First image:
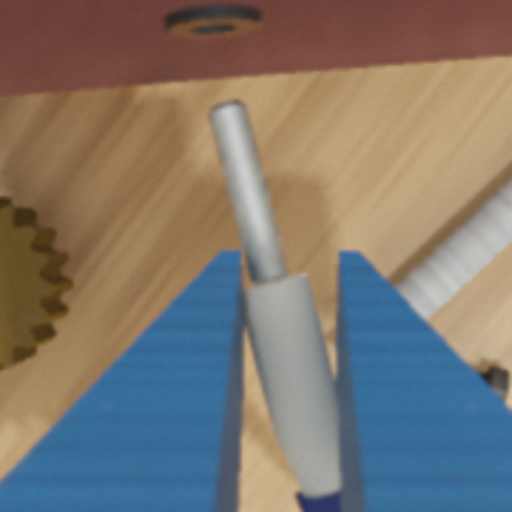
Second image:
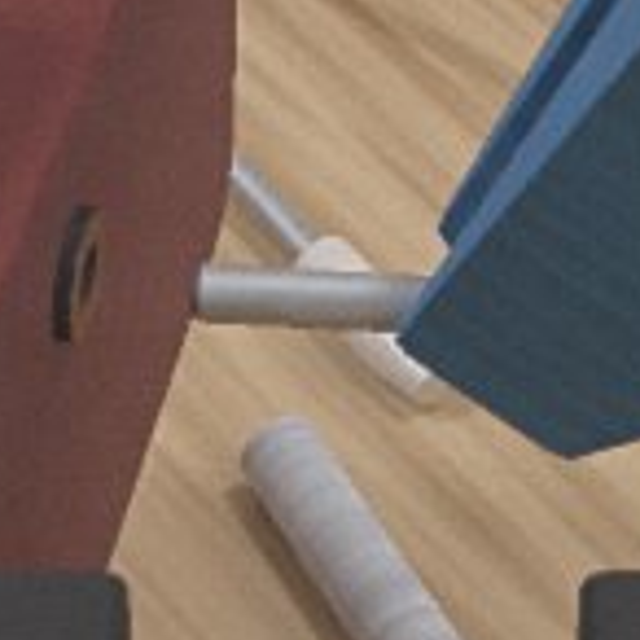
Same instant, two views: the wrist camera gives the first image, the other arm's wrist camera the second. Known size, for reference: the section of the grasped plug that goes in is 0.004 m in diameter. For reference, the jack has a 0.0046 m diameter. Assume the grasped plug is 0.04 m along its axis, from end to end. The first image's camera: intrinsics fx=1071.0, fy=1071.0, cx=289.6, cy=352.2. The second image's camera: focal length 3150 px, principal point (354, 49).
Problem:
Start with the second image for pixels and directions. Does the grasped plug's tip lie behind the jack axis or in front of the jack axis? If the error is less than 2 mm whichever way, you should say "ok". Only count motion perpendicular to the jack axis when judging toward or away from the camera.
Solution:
ok
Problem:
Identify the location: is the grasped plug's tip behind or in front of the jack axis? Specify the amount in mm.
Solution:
behind, 1 mm
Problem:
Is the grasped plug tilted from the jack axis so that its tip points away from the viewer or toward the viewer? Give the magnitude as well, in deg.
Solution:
toward, 8 degrees
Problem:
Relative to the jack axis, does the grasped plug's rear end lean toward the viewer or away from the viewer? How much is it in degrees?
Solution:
away, 8 degrees
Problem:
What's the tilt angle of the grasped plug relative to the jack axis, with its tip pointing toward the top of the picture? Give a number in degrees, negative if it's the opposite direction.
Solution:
-7
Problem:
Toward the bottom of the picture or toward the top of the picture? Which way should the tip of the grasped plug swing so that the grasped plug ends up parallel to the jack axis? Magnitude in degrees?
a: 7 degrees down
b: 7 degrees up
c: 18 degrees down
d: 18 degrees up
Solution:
b
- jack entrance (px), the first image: (213, 28)
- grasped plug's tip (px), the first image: (225, 103)
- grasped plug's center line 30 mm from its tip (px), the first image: (301, 397)
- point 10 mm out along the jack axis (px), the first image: (222, 133)
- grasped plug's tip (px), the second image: (191, 292)
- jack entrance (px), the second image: (87, 275)
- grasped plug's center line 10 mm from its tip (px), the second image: (339, 300)
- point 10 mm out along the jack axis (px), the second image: (232, 300)
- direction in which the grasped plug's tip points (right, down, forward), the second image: [-1.00, -0.05, -0.02]
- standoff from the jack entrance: 7 mm
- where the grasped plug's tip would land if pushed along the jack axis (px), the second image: (89, 275)
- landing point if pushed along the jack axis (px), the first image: (219, 29)
